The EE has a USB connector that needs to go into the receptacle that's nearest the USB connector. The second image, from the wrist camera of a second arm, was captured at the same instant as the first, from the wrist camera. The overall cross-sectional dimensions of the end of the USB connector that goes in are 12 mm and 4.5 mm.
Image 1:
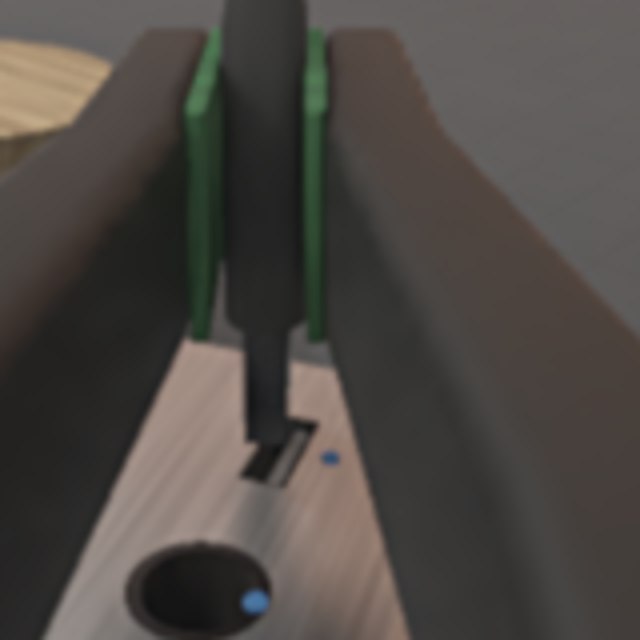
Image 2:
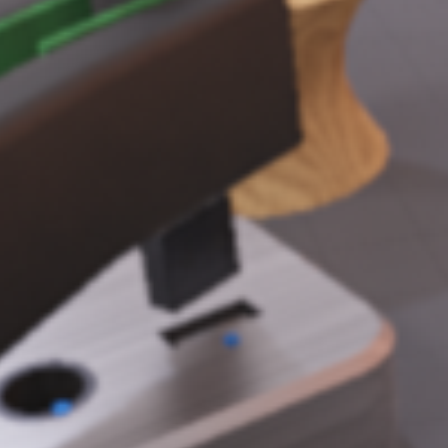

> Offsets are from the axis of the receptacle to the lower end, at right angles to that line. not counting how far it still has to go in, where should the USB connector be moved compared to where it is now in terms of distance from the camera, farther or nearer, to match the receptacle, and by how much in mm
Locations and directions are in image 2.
nearer, 1 mm
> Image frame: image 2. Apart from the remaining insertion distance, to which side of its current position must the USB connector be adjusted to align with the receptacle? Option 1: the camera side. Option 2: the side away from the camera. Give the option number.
1
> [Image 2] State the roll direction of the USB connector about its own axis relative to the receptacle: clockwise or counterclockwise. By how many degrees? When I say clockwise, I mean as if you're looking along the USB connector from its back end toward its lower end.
Counterclockwise, 17.0°
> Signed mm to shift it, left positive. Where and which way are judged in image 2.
-1 mm
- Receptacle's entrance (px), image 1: (280, 448)
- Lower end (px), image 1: (268, 412)
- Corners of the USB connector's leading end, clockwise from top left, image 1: (249, 382), (291, 382), (288, 445), (242, 445)
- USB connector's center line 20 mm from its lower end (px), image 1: (266, 228)
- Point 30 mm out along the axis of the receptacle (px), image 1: (293, 175)
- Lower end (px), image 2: (196, 290)
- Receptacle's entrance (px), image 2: (209, 323)
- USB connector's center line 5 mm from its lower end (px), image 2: (190, 253)
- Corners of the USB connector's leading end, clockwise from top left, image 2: (147, 307), (216, 265), (243, 273), (174, 317)
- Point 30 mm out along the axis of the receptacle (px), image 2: (181, 94)
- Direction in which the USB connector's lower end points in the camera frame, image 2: [0.07, 0.84, 0.54]
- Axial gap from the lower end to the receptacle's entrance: 4 mm
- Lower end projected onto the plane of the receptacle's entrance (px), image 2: (199, 320)
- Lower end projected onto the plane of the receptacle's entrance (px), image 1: (266, 449)
